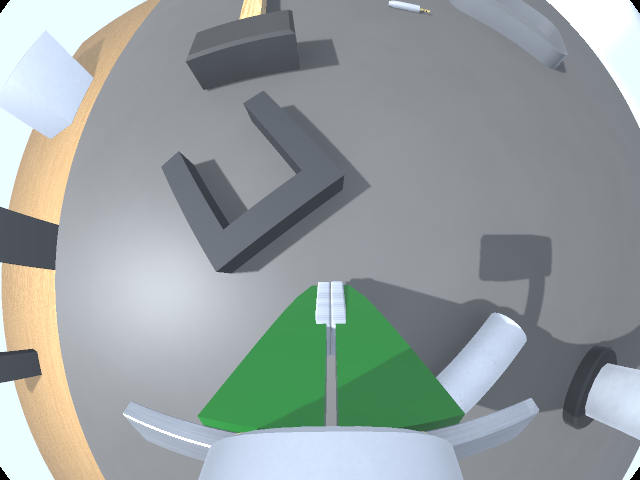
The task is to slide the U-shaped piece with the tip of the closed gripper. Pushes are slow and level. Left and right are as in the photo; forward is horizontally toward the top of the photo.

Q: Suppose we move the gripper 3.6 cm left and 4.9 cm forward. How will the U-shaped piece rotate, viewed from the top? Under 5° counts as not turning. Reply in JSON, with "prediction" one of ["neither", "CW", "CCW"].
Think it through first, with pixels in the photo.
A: The push goes from (330, 295) to (264, 203).
In the photo, it goes mostly up.
The center of mass is at (251, 183). Projected to the push's height, it's at (247, 179).
The push's line passes through the center of mass.
Pushing up, through the center of mass, slides it with almost no turn.
Answer: {"prediction": "neither"}
